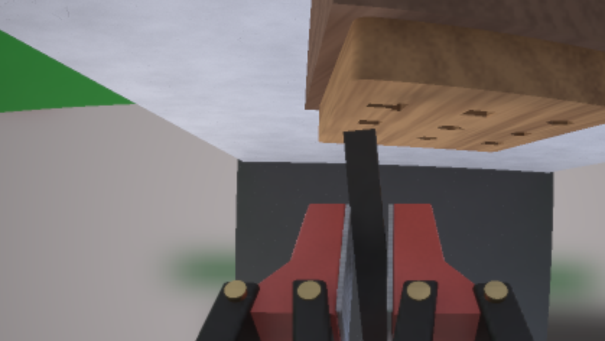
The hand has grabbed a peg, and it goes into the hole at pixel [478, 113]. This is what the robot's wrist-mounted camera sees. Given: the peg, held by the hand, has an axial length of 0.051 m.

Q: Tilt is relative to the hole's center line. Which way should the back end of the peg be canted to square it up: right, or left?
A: It should be canted left.

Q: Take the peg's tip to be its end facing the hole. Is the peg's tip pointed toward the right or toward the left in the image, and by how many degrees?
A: Toward the left, 6°

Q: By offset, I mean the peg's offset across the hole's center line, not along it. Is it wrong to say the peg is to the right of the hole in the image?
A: Yes

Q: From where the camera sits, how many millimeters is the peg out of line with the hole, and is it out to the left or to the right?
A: 30 mm, to the left

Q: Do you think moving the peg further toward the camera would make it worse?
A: Yes
